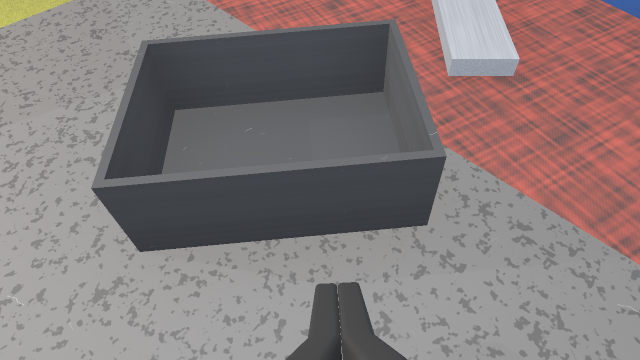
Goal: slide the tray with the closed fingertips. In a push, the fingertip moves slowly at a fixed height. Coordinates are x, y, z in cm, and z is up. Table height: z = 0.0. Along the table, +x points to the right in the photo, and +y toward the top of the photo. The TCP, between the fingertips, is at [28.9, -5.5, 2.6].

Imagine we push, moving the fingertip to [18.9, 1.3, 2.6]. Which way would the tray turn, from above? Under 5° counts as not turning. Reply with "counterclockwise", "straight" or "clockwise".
clockwise

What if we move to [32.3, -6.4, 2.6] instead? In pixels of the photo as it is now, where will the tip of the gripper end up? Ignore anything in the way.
[436, 320]

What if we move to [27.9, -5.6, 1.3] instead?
[312, 312]
